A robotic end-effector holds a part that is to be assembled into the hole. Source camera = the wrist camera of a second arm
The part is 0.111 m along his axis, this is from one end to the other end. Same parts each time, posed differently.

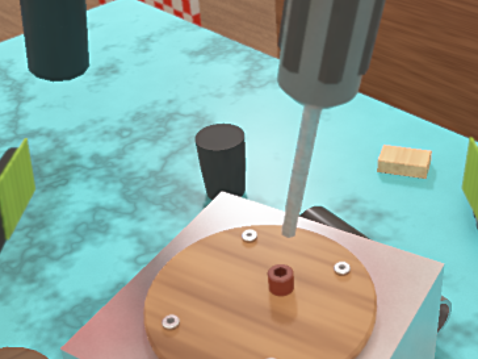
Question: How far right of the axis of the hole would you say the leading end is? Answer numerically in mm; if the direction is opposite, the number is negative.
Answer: 3.0
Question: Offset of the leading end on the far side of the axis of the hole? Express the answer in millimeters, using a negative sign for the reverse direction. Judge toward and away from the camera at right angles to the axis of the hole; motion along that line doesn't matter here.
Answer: -4.5
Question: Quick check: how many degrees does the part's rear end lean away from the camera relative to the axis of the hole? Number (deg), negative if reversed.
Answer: -7
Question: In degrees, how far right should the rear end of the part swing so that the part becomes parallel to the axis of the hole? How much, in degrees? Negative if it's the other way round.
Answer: -10
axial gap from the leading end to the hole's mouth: 19.0 mm

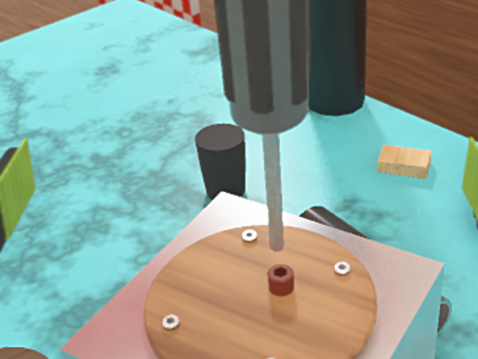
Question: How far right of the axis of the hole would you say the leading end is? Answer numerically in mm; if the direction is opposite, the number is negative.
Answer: -0.5
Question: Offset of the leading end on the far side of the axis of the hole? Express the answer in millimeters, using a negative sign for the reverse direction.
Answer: 0.9
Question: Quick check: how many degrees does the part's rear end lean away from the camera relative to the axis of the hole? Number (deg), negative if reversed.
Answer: -8
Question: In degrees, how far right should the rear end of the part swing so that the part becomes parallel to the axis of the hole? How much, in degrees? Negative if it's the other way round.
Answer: 0
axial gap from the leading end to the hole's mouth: 9.3 mm
